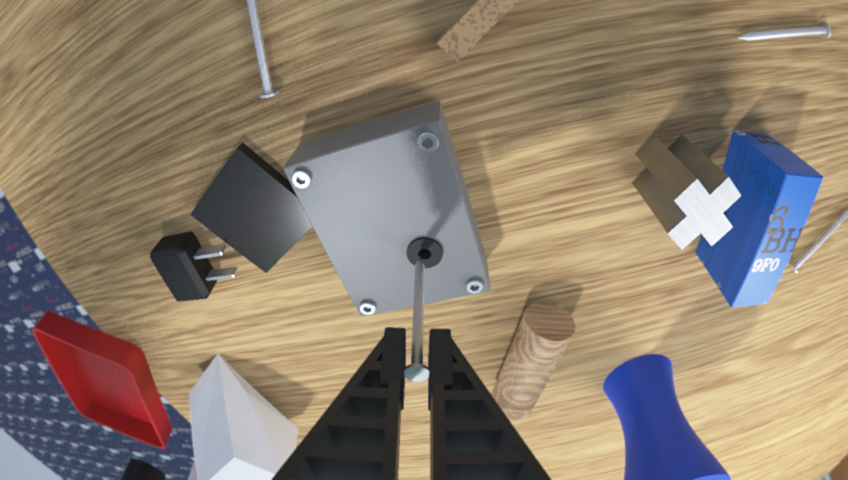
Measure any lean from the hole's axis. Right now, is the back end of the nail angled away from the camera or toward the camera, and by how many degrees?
Away from the camera, 2 degrees

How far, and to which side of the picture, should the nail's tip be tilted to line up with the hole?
2° to the right

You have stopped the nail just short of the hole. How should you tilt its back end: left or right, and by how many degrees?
Left, 2°

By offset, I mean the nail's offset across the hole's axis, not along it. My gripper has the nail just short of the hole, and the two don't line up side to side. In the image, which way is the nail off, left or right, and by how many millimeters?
Left, 1.7 mm

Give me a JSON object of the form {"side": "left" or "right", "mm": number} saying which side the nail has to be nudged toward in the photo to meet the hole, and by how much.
{"side": "right", "mm": 1.7}

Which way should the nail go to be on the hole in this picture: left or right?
right
